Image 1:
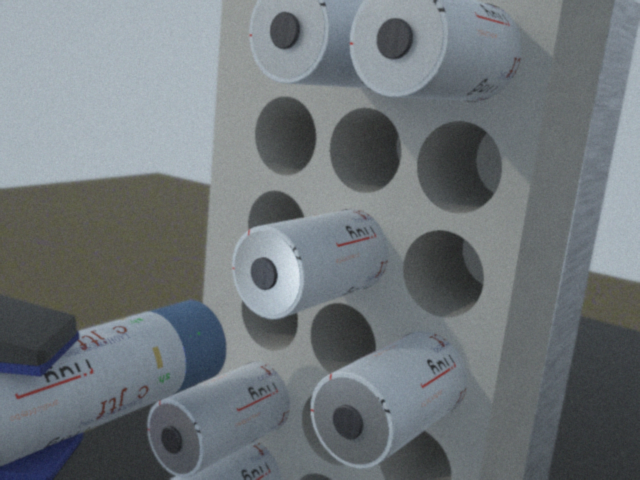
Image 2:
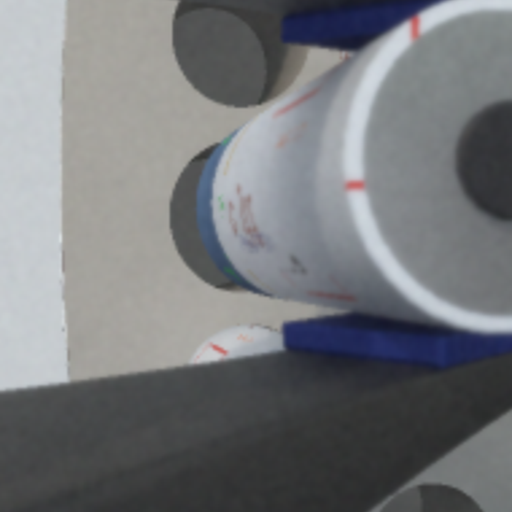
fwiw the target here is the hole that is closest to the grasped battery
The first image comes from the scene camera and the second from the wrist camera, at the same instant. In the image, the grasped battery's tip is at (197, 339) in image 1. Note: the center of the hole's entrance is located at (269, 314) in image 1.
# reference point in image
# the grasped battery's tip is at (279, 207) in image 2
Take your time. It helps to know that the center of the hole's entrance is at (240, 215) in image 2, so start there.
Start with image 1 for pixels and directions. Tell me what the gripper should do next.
It's lined up and straight, so slide it straight in.
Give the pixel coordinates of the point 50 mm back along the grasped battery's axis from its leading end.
(18, 402)
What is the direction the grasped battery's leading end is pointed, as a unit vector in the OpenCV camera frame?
[0.59, -0.14, 0.80]
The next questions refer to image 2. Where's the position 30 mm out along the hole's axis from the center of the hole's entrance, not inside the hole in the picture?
(281, 206)
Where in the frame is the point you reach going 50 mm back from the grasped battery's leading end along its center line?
(407, 181)
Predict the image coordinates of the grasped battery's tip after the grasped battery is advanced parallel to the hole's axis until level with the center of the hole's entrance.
(241, 215)
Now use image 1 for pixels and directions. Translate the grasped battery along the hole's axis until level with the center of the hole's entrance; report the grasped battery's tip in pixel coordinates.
(269, 315)
